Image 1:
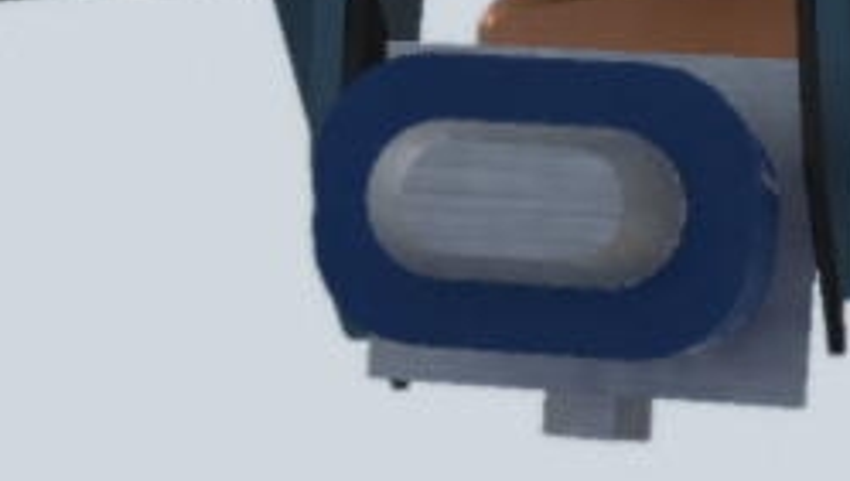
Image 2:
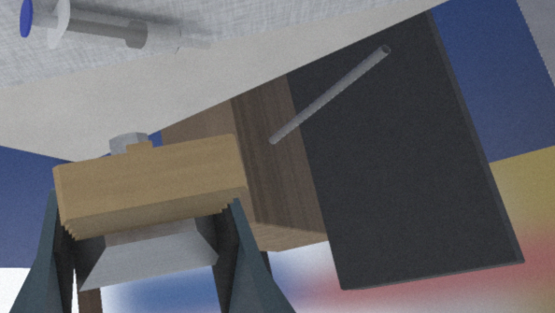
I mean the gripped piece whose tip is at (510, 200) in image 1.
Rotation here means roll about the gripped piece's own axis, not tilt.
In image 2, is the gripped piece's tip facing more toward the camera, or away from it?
away
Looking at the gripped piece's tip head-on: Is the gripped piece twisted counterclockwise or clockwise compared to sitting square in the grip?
clockwise
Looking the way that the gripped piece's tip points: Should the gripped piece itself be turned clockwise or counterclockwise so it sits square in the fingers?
clockwise
